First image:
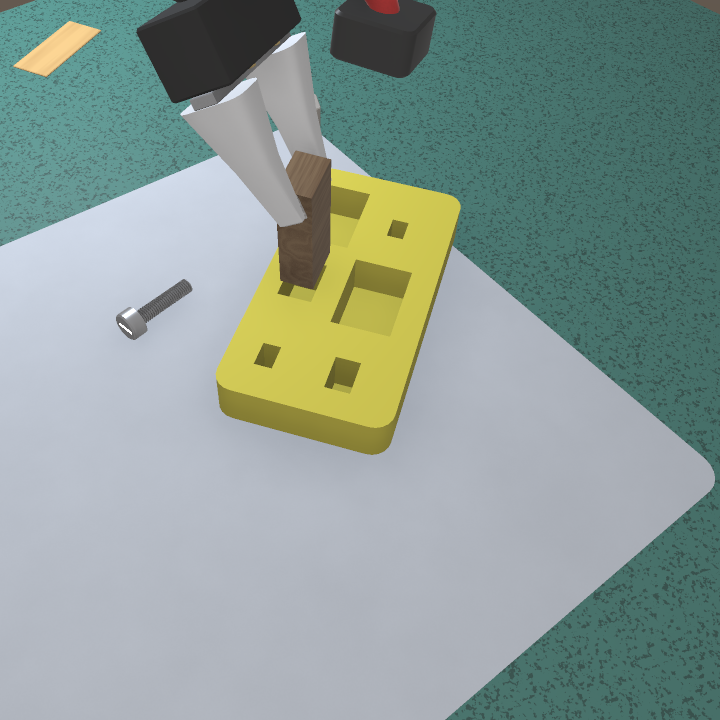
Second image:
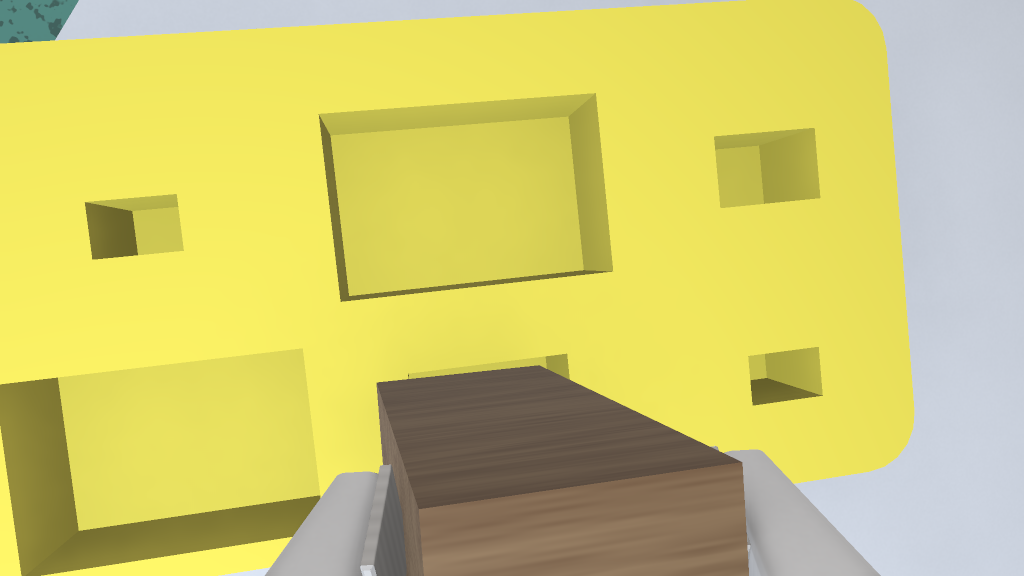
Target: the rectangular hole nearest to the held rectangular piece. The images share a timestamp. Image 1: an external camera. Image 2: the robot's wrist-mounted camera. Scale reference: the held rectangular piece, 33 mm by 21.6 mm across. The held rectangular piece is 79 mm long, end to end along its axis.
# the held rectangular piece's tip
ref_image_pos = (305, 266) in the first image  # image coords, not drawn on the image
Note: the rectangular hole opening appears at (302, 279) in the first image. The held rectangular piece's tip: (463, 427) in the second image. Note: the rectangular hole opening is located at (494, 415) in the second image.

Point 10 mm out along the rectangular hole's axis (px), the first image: (302, 268)
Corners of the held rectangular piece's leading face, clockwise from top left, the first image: (298, 243), (330, 252), (312, 289), (280, 280)
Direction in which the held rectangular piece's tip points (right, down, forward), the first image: [-0.03, 0.57, 0.82]
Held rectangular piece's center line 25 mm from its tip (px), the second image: (488, 457)
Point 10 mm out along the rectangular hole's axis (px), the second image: (500, 426)
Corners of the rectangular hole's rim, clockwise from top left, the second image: (407, 373), (567, 353), (577, 456), (419, 479)
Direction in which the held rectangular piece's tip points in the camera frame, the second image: [-0.23, -0.02, 0.97]
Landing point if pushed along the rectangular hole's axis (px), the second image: (461, 421)
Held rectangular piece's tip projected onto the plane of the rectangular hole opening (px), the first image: (305, 272)
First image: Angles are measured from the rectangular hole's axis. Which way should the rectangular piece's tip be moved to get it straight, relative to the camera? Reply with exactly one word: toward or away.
toward
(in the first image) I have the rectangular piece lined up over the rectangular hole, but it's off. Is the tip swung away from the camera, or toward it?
Away from the camera.
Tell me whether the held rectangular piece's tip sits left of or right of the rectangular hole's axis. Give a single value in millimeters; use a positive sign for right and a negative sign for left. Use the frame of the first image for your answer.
+2
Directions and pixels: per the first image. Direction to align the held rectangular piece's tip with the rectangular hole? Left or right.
Left
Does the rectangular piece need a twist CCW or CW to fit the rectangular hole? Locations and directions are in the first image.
It needs a 1.9° twist CCW.
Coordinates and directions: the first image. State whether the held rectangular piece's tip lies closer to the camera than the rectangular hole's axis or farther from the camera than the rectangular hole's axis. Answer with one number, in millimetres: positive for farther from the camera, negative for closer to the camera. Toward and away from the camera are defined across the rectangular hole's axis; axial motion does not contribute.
+7
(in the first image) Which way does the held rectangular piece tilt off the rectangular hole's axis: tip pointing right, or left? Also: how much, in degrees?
1.3° right
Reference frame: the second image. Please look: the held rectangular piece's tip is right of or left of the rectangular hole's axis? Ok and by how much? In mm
7 mm left
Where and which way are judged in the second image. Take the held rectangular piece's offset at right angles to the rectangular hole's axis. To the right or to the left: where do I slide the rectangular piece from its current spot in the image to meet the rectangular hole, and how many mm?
To the right, 7 mm
